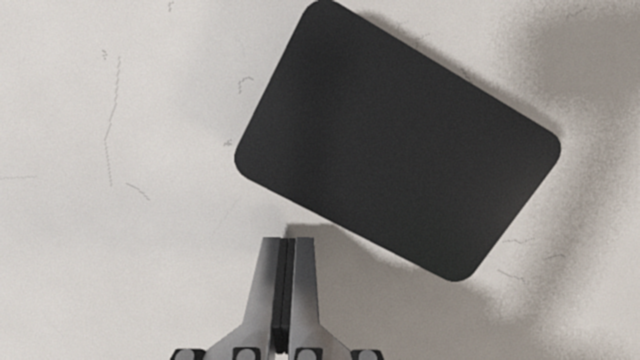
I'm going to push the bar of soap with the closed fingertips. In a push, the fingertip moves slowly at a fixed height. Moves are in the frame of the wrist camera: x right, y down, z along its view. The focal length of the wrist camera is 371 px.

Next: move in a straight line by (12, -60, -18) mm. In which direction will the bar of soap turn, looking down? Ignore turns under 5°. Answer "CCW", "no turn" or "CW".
CW
